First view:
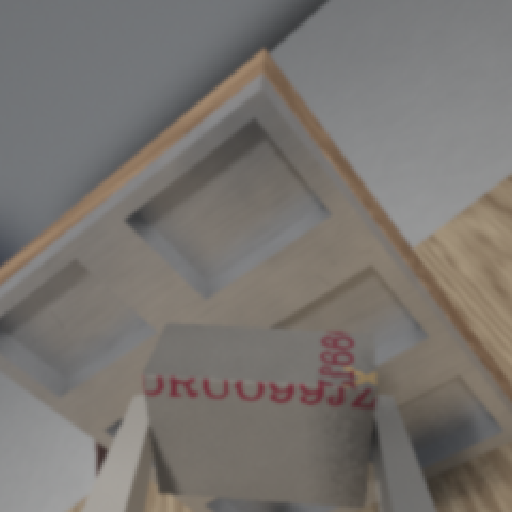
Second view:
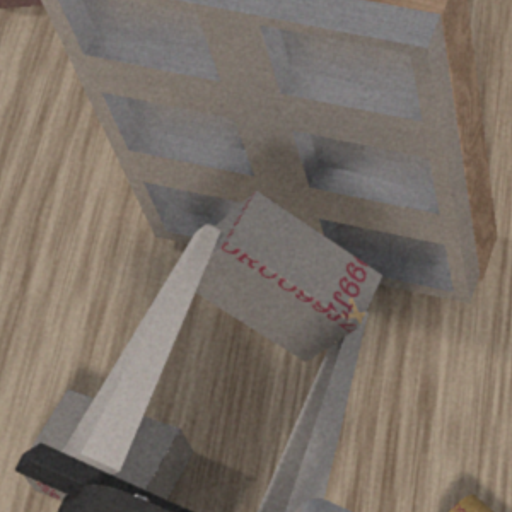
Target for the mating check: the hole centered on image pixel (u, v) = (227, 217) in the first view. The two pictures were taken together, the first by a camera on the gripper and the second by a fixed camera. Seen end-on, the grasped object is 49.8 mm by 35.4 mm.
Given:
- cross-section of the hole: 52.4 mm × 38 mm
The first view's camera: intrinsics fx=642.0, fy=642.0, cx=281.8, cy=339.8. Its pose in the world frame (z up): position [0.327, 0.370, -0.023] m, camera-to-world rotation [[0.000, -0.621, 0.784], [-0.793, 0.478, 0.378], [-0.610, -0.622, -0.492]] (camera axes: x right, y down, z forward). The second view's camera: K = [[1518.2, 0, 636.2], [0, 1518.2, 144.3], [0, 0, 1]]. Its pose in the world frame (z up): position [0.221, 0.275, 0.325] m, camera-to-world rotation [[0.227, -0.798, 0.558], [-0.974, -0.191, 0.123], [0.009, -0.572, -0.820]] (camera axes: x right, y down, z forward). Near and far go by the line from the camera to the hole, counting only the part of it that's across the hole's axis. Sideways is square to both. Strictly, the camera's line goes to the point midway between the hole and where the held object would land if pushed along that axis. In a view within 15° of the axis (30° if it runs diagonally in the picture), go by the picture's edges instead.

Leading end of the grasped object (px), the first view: (269, 387)
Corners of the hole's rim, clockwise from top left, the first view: (123, 220), (254, 117), (332, 215), (205, 300)
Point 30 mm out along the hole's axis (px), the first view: (220, 269)
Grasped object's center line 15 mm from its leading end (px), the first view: (262, 425)
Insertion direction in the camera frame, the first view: [0.00, -0.62, 0.78]
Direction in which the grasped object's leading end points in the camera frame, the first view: [0.09, -0.54, 0.84]
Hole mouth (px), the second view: (343, 74)
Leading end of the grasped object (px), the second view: (294, 253)
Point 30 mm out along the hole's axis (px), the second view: (312, 144)
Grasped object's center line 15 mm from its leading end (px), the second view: (277, 288)
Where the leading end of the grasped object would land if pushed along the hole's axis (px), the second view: (354, 112)
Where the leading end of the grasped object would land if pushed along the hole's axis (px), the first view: (272, 263)
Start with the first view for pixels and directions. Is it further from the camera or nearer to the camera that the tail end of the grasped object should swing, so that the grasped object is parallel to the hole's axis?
Further
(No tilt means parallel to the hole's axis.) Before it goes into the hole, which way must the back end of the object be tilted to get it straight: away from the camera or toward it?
The back end must be tilted 5° away from the camera.
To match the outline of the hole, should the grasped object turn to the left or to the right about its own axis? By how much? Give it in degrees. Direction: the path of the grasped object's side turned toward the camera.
38° left
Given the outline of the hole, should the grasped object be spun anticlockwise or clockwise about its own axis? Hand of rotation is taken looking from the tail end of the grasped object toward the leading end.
Anticlockwise
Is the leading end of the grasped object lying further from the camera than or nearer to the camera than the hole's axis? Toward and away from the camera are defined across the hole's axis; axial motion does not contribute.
Further
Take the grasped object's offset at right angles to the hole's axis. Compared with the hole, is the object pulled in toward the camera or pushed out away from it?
Pushed out
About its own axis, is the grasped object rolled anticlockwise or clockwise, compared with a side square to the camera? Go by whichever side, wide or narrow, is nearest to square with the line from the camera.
Anticlockwise
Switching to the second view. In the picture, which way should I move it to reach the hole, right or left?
left
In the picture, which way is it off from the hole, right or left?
right
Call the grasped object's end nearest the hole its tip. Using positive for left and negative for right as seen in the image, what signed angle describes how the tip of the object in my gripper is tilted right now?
-3°
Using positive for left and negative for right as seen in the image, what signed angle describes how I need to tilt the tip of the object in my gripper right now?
3°
